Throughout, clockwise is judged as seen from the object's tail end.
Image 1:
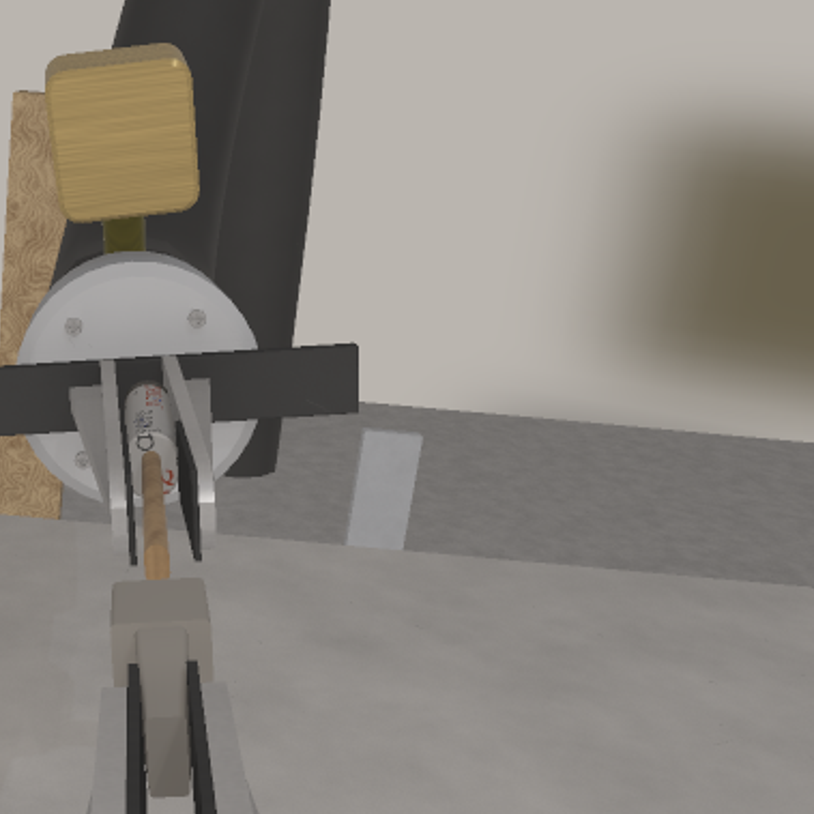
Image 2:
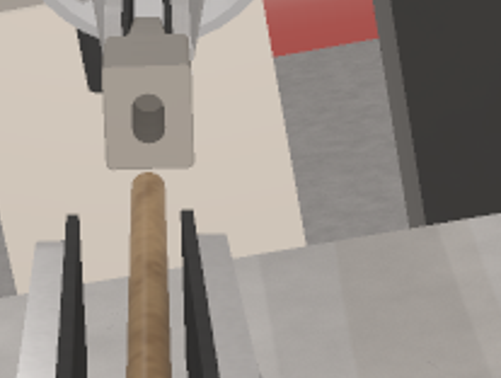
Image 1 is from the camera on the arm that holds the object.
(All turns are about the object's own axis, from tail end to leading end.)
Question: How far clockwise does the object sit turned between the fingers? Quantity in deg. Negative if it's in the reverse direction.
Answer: 0.0
